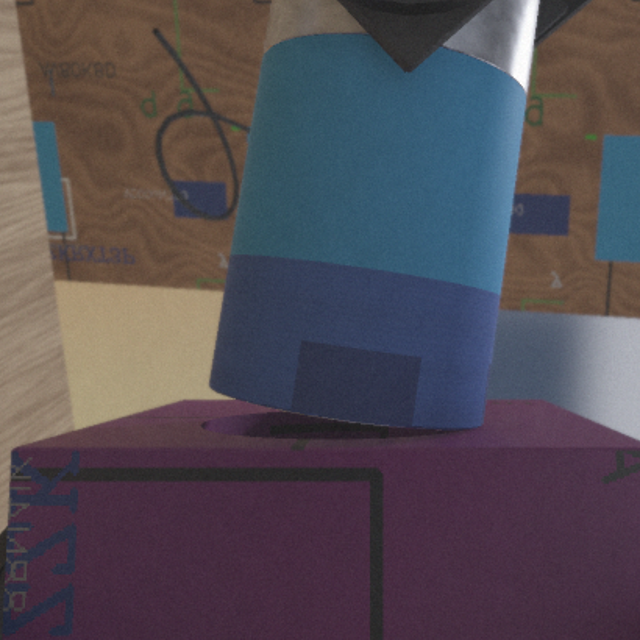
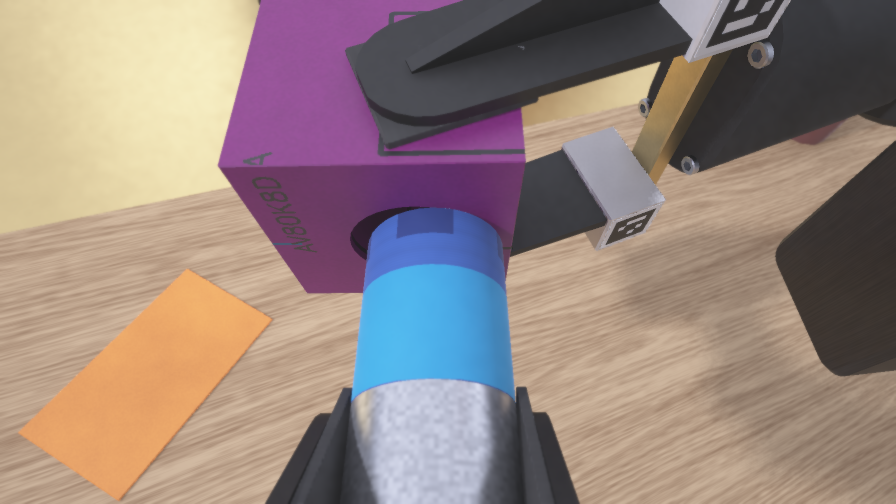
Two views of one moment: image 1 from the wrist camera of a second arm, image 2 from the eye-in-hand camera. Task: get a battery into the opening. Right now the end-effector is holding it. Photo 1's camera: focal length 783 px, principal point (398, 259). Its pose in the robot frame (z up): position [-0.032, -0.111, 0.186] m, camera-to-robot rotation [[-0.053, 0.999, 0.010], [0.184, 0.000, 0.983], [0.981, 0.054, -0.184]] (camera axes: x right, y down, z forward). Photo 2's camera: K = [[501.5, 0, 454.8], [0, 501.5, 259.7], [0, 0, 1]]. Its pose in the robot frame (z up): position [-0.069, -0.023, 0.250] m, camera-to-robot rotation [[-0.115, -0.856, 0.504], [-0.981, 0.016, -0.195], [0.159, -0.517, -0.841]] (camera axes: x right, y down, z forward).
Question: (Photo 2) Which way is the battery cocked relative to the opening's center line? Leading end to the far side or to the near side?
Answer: Far side
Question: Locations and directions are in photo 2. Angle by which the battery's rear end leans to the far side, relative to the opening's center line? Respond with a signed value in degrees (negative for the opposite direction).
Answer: -8
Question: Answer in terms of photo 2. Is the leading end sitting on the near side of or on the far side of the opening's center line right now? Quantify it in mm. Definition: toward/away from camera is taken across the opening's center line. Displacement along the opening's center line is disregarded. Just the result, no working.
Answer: Near side, 1.0 mm
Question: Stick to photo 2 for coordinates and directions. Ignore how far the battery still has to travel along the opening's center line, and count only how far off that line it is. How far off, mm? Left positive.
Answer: -3.2 mm
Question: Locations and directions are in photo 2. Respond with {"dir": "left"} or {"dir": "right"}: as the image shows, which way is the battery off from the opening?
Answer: {"dir": "right"}
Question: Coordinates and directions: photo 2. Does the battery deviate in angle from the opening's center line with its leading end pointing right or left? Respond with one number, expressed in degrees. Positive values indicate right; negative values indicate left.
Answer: 0
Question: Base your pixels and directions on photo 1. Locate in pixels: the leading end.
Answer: (346, 406)
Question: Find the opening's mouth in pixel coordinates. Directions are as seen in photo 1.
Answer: (341, 421)
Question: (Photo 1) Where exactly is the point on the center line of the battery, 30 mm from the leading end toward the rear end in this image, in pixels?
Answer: (391, 100)
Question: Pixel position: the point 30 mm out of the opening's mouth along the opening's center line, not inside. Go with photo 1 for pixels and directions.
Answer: (343, 125)
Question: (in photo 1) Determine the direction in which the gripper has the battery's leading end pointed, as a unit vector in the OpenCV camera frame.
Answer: [-0.14, 0.99, -0.09]
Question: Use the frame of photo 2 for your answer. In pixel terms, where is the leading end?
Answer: (435, 250)
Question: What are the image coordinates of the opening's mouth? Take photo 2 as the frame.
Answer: (419, 244)
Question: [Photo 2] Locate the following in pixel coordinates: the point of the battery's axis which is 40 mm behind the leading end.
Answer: (433, 466)
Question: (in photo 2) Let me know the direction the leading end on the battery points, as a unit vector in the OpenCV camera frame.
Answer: [-0.01, -0.81, 0.58]
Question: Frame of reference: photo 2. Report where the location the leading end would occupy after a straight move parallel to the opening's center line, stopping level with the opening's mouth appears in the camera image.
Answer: (435, 242)
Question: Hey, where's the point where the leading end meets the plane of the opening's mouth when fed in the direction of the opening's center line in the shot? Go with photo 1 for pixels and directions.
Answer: (346, 425)
